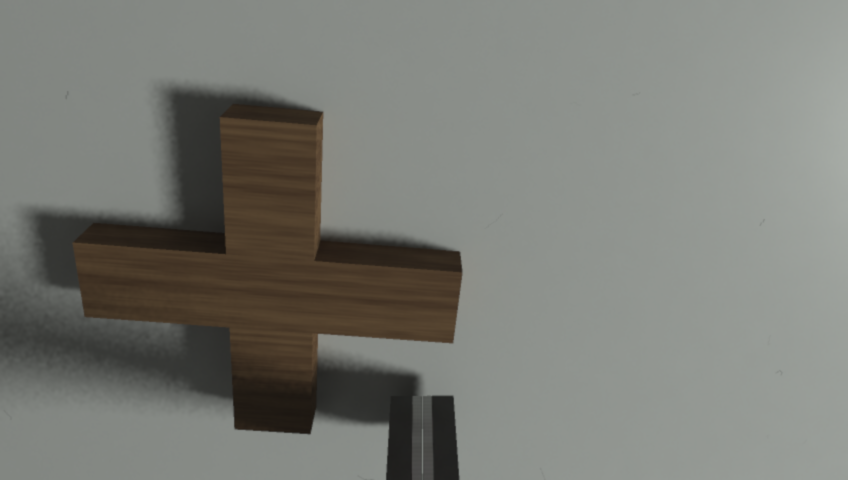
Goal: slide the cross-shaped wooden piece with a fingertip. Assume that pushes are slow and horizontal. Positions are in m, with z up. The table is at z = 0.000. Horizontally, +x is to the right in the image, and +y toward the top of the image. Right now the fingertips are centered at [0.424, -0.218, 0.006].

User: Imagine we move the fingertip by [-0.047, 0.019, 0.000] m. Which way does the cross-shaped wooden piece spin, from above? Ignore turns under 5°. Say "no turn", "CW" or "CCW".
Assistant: CW

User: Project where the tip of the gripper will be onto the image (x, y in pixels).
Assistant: [232, 361]

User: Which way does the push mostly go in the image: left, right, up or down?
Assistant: left

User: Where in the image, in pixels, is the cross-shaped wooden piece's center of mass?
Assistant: [275, 283]

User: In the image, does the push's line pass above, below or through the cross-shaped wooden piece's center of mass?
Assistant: Below it

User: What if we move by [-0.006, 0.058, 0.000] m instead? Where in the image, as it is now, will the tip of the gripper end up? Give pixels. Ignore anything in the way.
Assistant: [395, 217]

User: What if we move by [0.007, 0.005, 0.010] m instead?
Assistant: [451, 431]
